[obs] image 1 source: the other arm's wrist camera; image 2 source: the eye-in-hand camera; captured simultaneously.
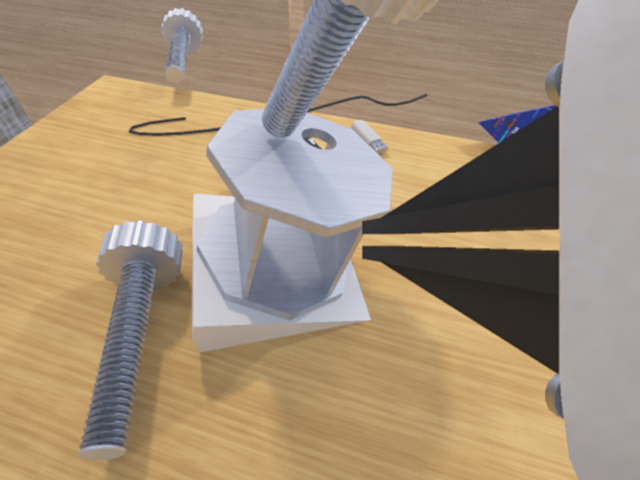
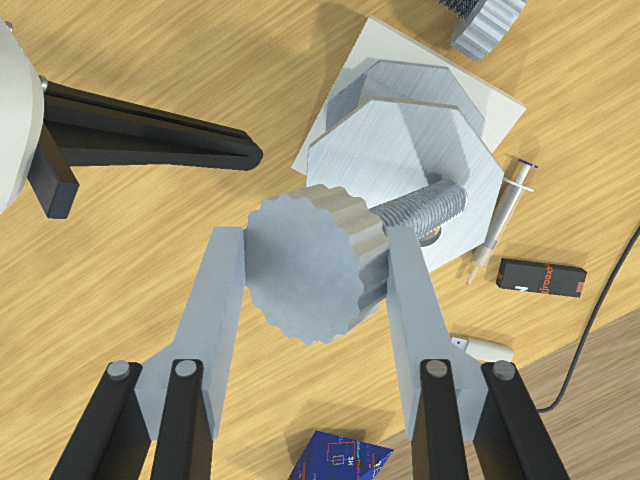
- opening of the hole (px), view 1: [319, 138]
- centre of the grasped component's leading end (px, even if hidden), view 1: [278, 122]
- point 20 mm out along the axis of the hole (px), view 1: [329, 107]
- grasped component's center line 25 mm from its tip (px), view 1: [292, 97]
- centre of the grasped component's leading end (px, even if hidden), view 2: [449, 198]
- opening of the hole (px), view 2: [420, 230]
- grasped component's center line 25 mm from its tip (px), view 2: [428, 208]
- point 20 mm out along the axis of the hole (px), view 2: [421, 250]
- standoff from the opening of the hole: 6.6 mm
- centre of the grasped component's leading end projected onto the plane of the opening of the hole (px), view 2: [448, 192]
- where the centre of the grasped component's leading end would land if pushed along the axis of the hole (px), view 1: [276, 132]
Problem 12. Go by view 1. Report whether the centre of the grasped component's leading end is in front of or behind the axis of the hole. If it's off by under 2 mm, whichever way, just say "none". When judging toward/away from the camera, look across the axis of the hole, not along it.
in front
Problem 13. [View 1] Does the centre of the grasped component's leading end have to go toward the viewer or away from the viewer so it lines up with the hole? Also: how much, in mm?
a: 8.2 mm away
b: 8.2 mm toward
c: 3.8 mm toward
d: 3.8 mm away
a
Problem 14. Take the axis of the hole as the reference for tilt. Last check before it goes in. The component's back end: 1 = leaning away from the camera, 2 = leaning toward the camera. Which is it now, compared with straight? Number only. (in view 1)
2
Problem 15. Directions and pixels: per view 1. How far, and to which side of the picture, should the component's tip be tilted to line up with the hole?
10° to the right
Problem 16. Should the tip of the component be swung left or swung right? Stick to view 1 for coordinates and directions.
It should be swung right.
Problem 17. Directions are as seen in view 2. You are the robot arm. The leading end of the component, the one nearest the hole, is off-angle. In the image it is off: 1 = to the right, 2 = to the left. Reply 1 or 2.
1
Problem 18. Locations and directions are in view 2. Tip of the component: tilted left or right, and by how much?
Right by 24°
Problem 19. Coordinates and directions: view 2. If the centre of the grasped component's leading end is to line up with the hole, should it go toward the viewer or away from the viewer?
away
